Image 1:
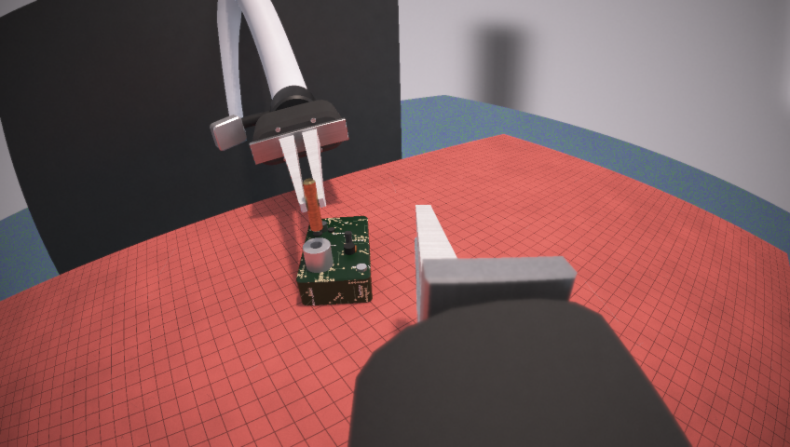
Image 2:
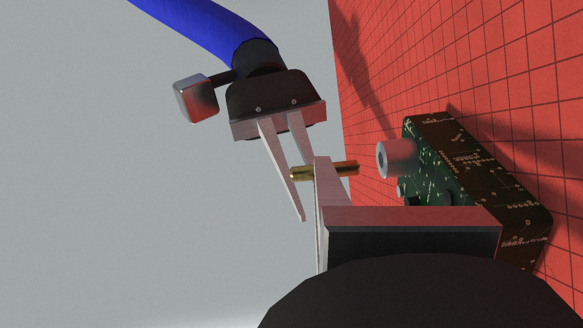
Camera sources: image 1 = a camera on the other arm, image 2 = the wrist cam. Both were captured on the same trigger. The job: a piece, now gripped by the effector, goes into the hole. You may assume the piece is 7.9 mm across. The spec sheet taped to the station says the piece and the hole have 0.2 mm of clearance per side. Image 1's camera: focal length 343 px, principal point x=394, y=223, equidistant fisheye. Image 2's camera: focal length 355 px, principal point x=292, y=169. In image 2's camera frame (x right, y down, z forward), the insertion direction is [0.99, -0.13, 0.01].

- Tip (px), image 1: x=317, y=229
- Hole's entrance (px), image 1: x=316, y=245
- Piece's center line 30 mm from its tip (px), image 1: x=309, y=187
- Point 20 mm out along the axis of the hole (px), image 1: x=311, y=218
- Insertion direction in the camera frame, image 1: [0.03, 0.86, 0.50]
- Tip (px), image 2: x=358, y=167
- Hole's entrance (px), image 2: x=380, y=160
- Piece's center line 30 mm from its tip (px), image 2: x=299, y=173
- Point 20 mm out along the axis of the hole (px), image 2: x=341, y=165
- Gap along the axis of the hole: 11 mm
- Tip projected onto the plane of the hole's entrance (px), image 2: x=381, y=164
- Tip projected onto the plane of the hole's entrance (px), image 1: x=319, y=244
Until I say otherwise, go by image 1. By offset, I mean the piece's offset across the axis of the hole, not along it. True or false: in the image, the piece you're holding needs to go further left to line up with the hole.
True
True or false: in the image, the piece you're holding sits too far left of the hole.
False
